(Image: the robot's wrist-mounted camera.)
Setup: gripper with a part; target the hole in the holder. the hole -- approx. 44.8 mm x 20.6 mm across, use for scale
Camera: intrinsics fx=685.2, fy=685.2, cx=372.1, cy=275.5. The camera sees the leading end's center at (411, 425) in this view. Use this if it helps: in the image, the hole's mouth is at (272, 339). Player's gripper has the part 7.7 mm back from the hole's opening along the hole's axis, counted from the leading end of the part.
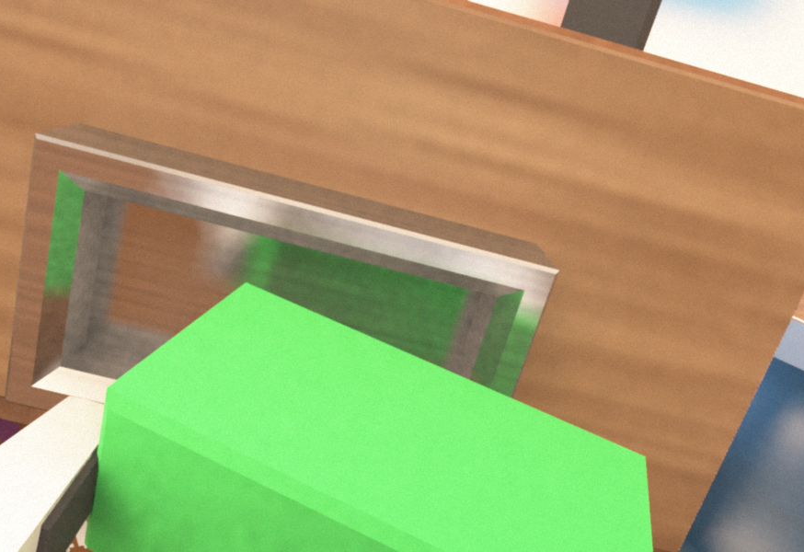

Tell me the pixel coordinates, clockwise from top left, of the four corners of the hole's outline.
(76, 194), (500, 303), (444, 467), (51, 374)
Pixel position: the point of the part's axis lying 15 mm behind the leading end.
(363, 526)
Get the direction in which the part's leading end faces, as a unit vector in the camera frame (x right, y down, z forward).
[0.31, -0.35, 0.89]
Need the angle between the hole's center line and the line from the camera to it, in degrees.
24°
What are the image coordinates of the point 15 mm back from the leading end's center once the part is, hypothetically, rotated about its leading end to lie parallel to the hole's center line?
(420, 523)
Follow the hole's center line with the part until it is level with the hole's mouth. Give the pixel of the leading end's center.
(408, 389)
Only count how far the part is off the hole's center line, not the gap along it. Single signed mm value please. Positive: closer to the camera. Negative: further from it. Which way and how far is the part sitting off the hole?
-4.2
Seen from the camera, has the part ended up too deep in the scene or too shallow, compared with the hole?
Too deep
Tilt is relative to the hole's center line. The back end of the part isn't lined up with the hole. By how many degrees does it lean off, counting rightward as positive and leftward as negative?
-17°
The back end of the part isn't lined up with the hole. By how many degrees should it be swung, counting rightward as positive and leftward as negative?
+17°
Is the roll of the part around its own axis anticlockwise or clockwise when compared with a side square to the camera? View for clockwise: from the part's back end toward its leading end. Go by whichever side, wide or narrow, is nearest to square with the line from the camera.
anticlockwise
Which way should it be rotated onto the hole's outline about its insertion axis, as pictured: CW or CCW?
CCW
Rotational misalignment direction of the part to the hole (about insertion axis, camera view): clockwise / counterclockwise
clockwise
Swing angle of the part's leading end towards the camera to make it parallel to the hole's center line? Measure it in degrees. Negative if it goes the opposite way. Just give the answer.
-6
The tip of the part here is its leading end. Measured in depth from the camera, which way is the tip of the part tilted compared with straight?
Toward the camera
